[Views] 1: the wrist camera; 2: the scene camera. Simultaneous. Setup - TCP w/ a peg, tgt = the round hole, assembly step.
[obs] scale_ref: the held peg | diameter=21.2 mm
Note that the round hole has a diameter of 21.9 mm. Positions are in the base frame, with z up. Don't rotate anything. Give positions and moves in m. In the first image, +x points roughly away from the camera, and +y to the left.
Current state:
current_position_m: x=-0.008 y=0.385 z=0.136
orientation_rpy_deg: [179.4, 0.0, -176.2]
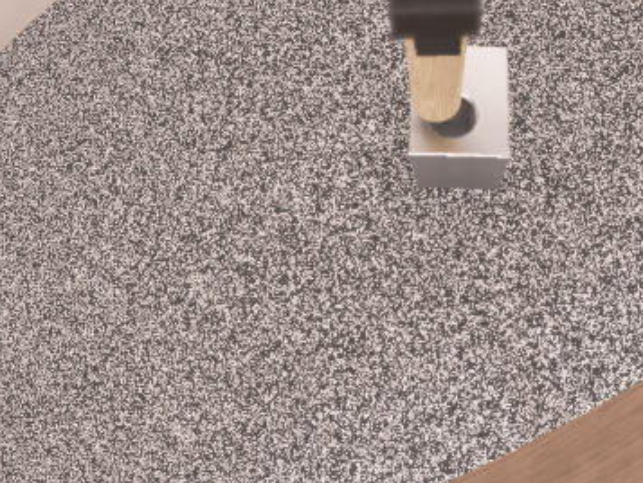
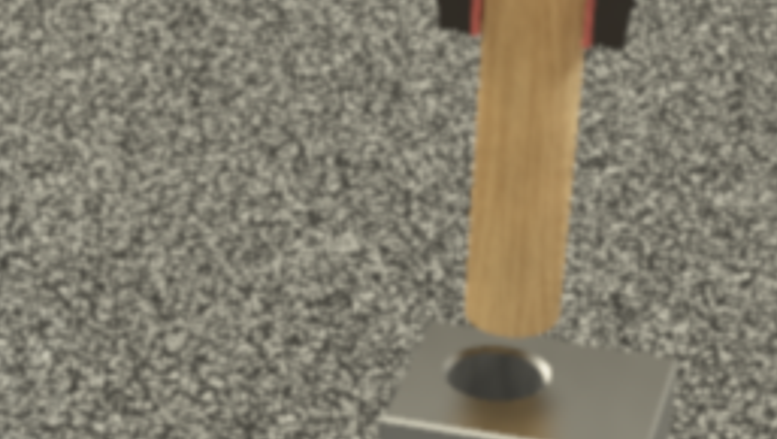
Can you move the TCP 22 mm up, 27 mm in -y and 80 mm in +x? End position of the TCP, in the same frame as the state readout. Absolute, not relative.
x=0.072 y=0.358 z=0.158
